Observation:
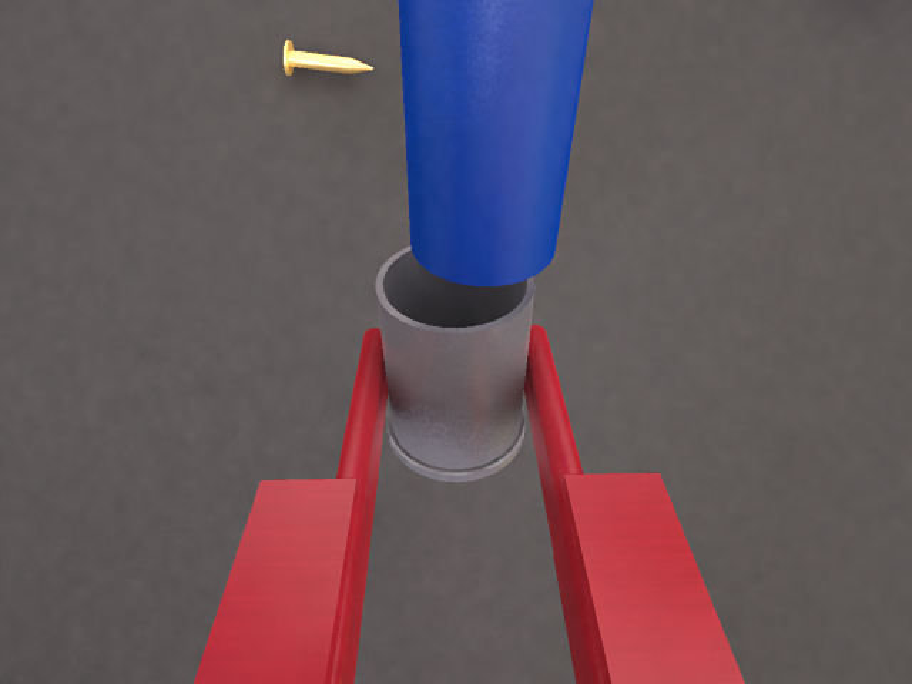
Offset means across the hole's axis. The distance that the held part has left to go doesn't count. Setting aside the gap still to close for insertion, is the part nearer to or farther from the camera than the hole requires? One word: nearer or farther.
farther
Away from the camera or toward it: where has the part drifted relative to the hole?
Away from it
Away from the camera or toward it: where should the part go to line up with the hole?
Toward it
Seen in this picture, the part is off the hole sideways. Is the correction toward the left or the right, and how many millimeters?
Toward the left, 6 mm
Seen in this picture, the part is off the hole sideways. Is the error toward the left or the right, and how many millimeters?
Toward the right, 6 mm
